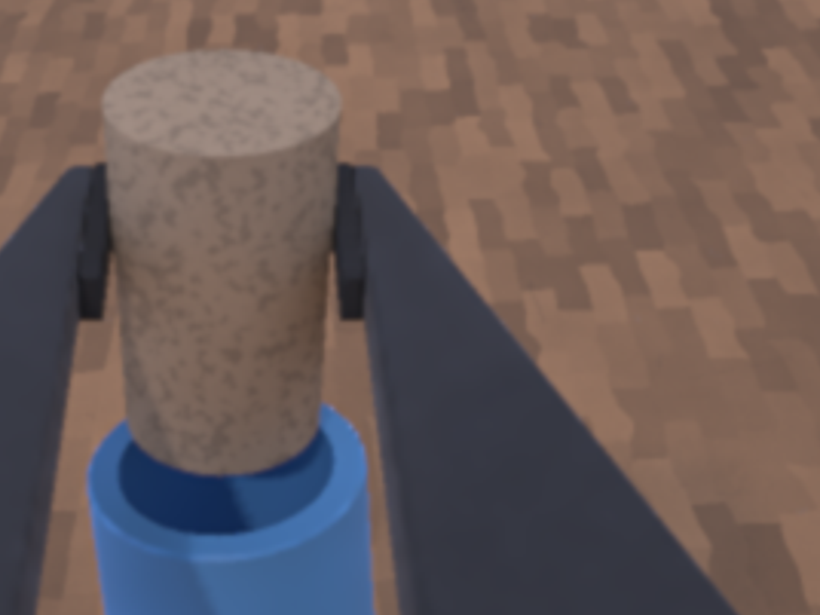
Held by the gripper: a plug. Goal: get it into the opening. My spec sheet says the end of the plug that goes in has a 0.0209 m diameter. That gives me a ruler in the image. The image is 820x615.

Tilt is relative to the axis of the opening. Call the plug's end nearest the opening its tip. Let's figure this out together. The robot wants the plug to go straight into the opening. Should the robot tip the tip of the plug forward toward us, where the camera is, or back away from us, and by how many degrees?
Forward toward us, 2 degrees.

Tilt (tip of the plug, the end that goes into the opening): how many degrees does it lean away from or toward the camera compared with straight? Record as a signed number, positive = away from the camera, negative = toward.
2°

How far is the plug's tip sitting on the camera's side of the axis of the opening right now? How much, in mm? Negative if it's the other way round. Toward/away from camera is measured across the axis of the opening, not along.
-4.2

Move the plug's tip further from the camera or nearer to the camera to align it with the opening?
Nearer

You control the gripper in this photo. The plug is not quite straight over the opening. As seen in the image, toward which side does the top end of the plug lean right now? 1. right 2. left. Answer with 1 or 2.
1

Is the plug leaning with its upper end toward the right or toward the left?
Its upper end is leaning toward the right.

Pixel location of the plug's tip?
[223, 412]

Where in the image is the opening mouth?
[225, 463]

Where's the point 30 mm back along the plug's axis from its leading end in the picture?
[222, 151]

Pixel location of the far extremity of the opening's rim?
[219, 399]

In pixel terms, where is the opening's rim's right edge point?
[333, 451]

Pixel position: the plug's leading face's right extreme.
[319, 408]

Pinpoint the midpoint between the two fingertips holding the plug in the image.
[222, 184]

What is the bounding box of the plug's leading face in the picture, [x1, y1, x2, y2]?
[127, 355, 319, 474]

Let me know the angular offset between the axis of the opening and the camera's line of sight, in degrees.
52 degrees

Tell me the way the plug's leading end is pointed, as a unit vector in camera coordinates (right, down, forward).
[0.00, 0.90, 0.43]

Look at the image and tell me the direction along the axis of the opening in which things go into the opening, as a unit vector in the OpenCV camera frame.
[0.08, 0.91, 0.41]

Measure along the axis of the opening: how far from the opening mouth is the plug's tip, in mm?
3.2 mm

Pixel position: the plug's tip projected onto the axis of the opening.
[223, 437]

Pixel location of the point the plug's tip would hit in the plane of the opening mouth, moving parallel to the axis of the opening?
[225, 437]

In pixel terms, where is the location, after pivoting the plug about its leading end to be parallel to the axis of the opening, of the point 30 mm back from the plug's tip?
[198, 149]
